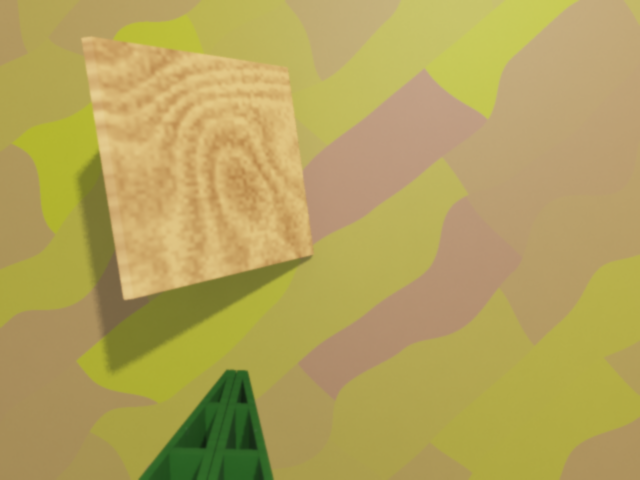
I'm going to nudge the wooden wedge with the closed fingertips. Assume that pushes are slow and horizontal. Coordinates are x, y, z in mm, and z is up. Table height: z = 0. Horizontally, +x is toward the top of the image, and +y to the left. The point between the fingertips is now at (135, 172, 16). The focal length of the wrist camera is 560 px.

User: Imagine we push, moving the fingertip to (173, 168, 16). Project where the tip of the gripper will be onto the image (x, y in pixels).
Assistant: (249, 250)

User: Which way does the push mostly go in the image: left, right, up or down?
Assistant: up

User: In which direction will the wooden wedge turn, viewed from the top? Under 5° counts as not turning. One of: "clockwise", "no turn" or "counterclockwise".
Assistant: counterclockwise

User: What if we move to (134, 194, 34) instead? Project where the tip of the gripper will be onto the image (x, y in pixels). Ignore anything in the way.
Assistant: (131, 426)

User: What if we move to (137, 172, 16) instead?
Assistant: (237, 388)

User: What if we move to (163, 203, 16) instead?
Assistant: (116, 288)
